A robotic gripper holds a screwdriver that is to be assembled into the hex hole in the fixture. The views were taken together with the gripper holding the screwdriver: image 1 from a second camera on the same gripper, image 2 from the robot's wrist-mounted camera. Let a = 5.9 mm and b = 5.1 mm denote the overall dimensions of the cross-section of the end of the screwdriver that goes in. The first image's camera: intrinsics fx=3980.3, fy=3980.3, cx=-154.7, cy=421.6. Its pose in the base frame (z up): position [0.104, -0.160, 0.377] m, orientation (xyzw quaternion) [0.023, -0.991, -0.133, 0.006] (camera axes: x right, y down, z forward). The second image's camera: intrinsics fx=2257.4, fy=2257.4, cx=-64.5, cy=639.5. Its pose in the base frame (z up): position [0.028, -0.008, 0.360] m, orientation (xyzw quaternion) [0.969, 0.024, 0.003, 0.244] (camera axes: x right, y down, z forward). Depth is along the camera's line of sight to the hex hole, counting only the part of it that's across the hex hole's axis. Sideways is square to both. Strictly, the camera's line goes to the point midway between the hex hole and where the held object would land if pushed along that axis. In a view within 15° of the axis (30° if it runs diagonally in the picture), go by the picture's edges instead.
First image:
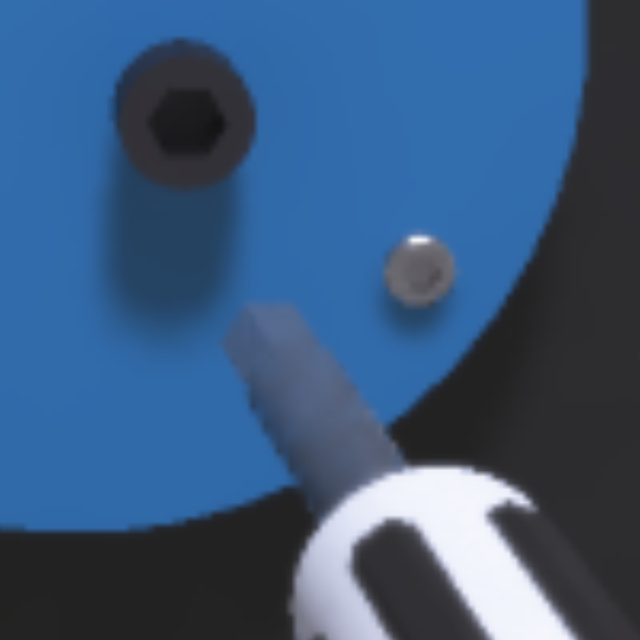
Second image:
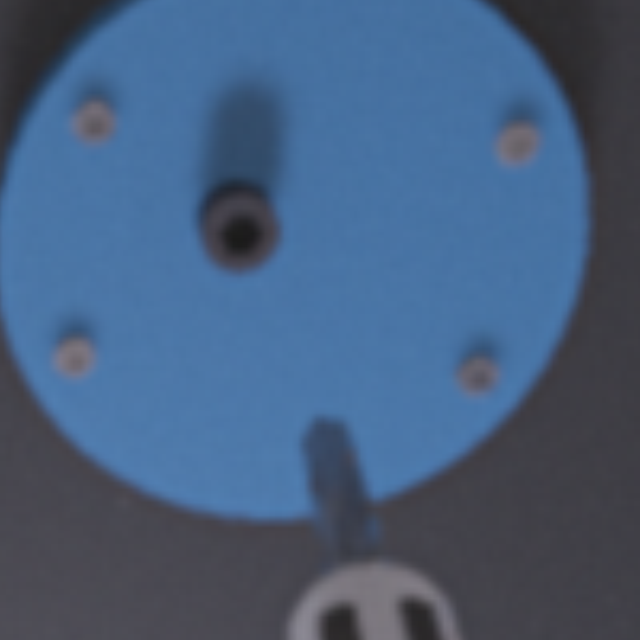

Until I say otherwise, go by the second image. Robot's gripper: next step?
Tilt the screwdriver's back end 3° right and 3° farther from the camera, pivoting on its tip. Turn it 3° clockwise, as seen from its back end. Shift the screwdriver 1.2 mm left. Then slide it straight in.
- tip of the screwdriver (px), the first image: (266, 340)
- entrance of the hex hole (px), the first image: (187, 123)
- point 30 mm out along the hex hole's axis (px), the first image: (224, 203)
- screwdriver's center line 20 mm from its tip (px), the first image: (326, 436)
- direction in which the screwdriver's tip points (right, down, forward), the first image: [-0.07, -0.29, 0.95]
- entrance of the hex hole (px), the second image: (241, 235)
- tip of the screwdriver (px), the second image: (326, 438)
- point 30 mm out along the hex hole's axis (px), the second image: (268, 312)
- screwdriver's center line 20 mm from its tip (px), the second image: (343, 512)
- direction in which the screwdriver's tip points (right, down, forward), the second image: [0.07, -0.44, 0.89]
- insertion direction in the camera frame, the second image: [0.01, -0.47, 0.88]
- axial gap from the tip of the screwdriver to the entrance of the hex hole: 69.7 mm
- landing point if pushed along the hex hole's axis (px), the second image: (250, 233)
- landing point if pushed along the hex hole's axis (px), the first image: (171, 126)
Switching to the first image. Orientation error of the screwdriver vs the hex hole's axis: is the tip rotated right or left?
left
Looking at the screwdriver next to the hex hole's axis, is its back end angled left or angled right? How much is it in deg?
4° right
